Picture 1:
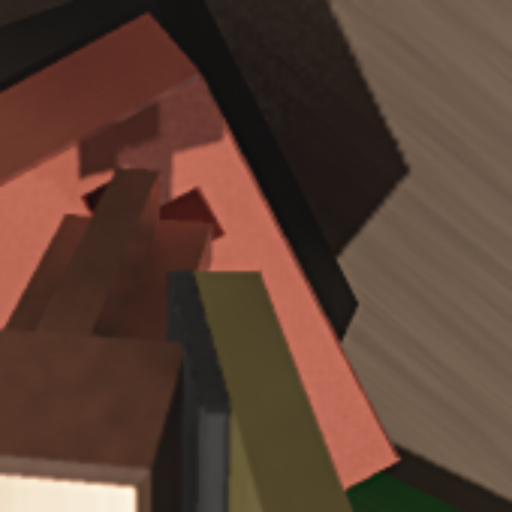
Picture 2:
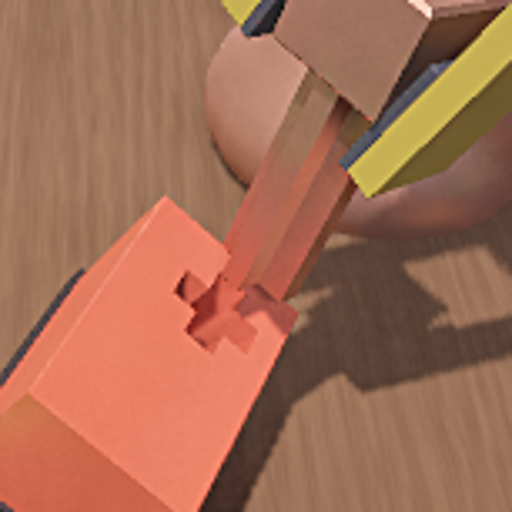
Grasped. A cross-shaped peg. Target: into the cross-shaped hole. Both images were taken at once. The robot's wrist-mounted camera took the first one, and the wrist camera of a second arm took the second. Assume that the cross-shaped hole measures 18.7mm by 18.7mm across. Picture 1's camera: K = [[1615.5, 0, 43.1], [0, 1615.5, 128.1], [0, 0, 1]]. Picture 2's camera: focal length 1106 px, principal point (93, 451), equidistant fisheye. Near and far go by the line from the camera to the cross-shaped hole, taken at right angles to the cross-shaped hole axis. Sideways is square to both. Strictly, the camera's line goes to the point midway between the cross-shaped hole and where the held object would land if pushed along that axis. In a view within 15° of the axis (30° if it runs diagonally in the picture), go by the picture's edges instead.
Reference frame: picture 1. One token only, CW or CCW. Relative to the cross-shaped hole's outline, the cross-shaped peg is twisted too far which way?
CW
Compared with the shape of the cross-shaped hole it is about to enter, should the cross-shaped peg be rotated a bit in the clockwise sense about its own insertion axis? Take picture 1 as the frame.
No
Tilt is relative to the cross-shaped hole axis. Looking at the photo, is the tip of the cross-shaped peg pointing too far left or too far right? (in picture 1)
It's pointing too far right.
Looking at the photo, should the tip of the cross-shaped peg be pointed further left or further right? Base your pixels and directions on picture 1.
It should be pointed further left.
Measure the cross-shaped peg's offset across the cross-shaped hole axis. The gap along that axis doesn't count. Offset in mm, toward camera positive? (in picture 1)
5 mm
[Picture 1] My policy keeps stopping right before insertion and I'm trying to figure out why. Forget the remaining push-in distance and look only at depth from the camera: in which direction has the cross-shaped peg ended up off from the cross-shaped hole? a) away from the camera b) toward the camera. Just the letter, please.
b
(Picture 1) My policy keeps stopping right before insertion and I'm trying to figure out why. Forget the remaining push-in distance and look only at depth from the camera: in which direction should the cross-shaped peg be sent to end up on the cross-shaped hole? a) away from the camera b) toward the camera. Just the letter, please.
a
